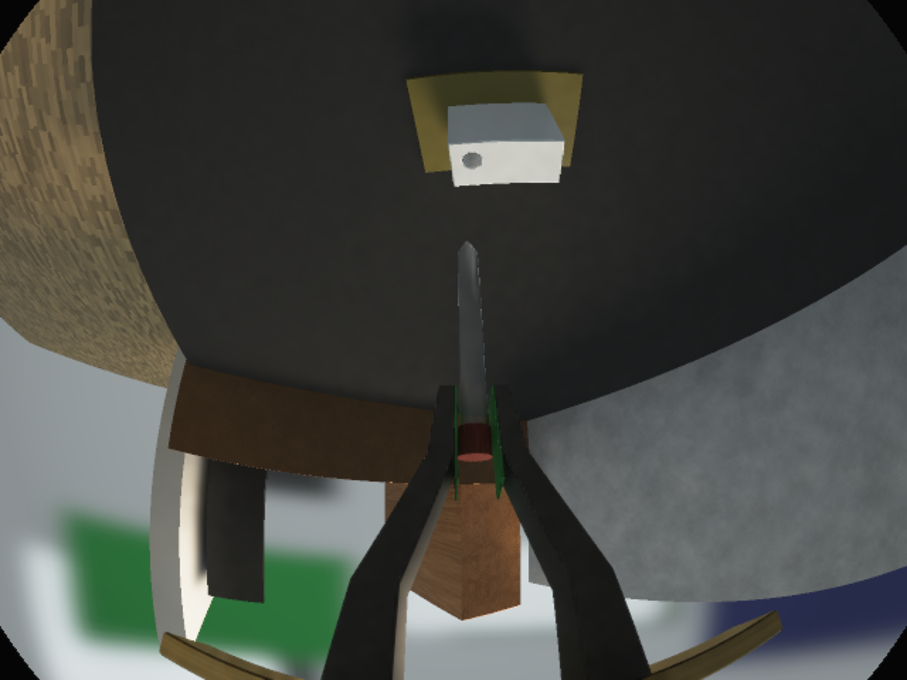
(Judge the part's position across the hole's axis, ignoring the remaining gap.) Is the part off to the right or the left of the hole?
It's off to the left.
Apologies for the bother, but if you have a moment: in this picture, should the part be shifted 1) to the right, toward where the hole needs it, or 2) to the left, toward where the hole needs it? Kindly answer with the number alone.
1
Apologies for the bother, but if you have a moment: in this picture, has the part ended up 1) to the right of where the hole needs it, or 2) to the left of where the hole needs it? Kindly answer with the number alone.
2
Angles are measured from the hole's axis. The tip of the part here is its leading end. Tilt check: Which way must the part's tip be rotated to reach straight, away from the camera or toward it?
The tip must be rotated 8° toward the camera.
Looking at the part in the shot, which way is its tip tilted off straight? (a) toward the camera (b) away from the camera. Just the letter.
b
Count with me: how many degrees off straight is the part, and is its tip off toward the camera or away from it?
8 degrees, away from the camera.
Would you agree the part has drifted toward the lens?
No
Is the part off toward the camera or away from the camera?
away from the camera
